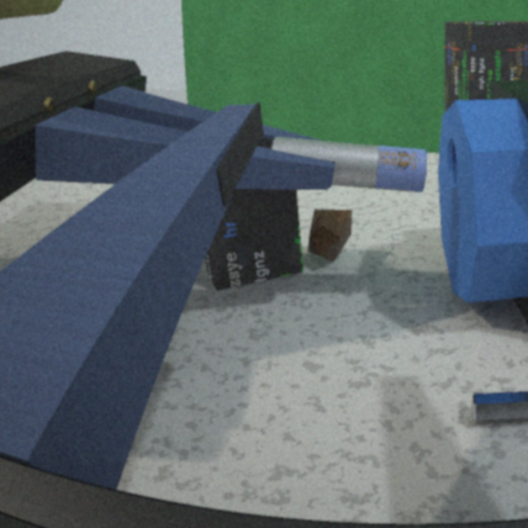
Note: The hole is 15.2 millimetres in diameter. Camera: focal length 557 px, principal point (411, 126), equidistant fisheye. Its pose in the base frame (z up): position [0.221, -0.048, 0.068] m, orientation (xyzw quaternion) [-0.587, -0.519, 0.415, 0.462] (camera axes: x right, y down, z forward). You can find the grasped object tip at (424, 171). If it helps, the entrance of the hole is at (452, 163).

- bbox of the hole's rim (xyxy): [448, 141, 456, 185]
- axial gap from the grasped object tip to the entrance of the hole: 11 mm

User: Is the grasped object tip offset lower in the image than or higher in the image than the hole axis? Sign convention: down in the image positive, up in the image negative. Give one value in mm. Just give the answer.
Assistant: +2
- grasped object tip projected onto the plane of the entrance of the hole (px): (456, 169)
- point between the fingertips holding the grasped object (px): (333, 165)

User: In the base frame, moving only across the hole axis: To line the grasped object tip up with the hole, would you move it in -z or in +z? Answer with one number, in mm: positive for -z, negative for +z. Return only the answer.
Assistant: 0
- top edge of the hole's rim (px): (451, 141)
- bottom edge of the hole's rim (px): (452, 185)

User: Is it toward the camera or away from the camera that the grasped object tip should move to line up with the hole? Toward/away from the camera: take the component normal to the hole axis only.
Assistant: away

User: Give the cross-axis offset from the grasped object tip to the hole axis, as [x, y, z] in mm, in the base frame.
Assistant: [-7.6, 0.0, -0.2]
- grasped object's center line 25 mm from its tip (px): (348, 164)
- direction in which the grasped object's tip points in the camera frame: [0.99, 0.09, 0.09]

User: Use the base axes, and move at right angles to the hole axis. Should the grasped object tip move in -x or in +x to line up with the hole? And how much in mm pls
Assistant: -x, 8 mm

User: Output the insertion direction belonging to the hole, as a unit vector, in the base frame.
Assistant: [0.00, 1.00, 0.00]

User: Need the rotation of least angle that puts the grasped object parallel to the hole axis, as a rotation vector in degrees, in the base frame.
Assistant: [7, 0, 3]

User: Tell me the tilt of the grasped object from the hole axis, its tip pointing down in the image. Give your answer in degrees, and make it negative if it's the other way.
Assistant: +7

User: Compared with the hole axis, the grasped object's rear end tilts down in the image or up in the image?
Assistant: up
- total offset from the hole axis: 8 mm
